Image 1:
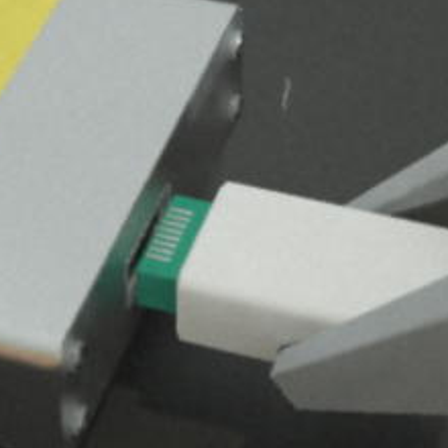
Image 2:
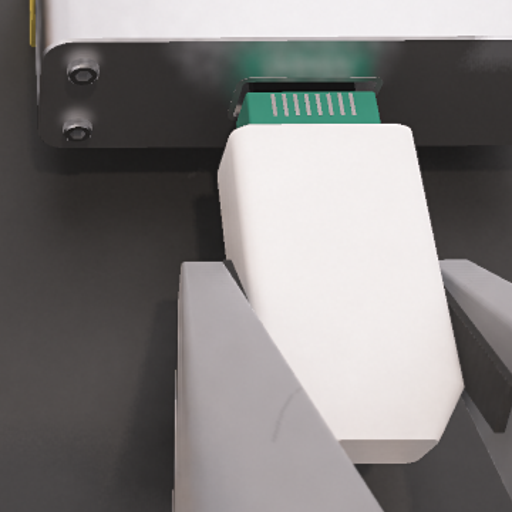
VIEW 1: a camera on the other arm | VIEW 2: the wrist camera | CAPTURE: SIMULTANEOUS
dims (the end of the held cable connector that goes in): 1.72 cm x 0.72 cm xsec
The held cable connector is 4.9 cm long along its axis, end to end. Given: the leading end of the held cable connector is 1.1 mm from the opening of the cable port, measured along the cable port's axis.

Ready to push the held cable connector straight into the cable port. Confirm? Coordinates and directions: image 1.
Yes. It's lined up and straight, so guide it straight in.

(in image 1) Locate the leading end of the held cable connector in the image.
(155, 248)

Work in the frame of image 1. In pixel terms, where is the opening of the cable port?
(148, 246)

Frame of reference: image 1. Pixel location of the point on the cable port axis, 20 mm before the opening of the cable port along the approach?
(279, 275)

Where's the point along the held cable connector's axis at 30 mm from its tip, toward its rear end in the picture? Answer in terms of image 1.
(354, 294)

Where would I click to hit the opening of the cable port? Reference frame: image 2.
(303, 99)

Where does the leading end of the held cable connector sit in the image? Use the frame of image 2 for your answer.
(304, 107)

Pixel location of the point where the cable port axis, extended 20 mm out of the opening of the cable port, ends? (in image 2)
(323, 227)

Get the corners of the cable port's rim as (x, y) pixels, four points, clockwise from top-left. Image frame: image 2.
(243, 81), (377, 81), (360, 116), (232, 117)

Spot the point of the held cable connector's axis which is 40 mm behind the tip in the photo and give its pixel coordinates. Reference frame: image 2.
(346, 382)

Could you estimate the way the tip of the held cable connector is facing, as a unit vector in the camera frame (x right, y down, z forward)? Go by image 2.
[-0.01, -0.90, 0.43]

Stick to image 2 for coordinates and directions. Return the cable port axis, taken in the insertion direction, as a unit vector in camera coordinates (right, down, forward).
[-0.01, -0.90, 0.43]

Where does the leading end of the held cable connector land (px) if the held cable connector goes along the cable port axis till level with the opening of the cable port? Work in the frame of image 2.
(302, 100)

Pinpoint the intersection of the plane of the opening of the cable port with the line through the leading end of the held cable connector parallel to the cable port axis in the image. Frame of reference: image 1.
(148, 247)

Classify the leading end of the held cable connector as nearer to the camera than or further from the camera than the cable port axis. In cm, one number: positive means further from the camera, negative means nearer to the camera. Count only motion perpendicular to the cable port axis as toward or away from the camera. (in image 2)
0.02

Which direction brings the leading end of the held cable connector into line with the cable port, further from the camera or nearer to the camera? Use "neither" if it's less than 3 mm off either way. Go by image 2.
neither
